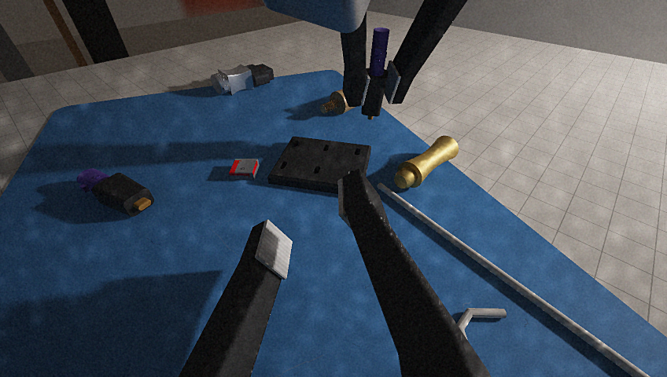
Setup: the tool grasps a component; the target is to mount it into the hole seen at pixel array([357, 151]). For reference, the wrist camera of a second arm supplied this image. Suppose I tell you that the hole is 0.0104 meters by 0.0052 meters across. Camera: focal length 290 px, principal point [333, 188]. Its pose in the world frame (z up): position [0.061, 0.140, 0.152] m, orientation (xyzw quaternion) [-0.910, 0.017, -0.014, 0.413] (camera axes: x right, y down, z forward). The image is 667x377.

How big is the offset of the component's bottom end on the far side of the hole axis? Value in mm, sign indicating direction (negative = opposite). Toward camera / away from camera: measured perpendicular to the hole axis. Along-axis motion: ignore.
14

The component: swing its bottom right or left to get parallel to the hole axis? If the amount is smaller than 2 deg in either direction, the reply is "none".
none

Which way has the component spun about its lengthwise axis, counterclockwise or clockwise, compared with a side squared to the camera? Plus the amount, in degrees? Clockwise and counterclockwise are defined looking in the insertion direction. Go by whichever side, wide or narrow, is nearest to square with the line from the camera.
Can't tell exactly from this view: probably between 23 deg clockwise and 15 deg counterclockwise. I'd look again from closer, or from another side.

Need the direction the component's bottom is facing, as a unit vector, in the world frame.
[-0.03, -0.04, -1.00]

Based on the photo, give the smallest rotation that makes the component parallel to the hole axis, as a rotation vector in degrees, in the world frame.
[2, -2, 0]

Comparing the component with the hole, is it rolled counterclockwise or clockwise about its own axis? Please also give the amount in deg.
Unclear from this view: probably between 18 deg clockwise and 20 deg counterclockwise. I'd look again from closer, or from another side.

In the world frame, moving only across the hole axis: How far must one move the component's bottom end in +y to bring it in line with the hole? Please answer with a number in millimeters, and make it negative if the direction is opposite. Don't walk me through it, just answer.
-12

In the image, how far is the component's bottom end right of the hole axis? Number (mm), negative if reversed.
9

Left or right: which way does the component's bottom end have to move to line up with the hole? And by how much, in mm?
left, 9 mm

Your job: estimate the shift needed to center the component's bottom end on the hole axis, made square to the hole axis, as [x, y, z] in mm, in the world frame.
[-10.8, -12.4, 0.0]

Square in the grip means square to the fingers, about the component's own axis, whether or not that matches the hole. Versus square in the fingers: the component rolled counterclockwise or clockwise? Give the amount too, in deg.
Can't tell exactly from this view: probably between 55 deg clockwise and 17 deg clockwise. A closer look or another angle would help.

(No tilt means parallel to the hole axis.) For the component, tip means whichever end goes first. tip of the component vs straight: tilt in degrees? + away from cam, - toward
-2°

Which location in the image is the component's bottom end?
[370, 117]

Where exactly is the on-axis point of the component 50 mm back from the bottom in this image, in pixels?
[378, 55]

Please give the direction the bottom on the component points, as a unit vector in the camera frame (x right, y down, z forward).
[-0.04, 0.78, 0.63]

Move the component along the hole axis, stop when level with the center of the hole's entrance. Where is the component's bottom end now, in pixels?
[367, 143]

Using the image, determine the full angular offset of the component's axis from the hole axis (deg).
3 deg
